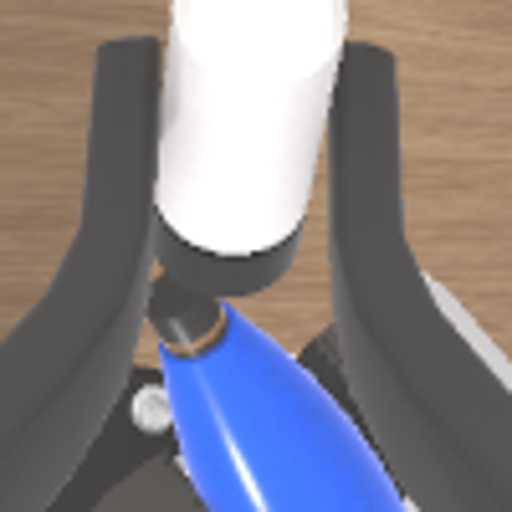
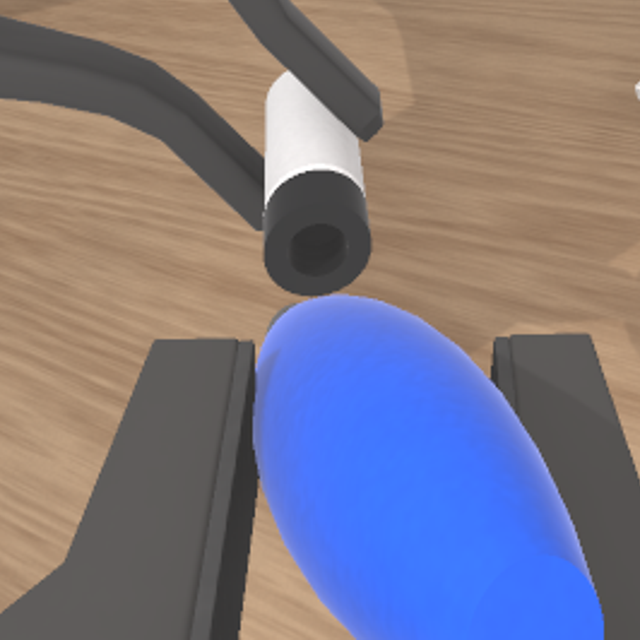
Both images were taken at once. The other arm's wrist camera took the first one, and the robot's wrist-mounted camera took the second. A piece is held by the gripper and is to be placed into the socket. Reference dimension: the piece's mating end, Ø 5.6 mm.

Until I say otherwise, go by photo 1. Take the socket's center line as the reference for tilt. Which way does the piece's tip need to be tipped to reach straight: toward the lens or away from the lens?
Toward the lens, by 13°.
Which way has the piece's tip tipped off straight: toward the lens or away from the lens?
Away from the lens, by 13°.
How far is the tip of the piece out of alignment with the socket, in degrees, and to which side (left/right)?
29 degrees, left
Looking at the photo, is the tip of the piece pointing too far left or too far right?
It's pointing too far left.
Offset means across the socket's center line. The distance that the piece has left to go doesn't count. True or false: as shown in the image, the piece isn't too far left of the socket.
False
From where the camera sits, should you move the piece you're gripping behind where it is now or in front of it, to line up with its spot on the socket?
Behind
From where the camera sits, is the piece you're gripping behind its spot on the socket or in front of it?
In front
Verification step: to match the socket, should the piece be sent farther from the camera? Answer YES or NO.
YES
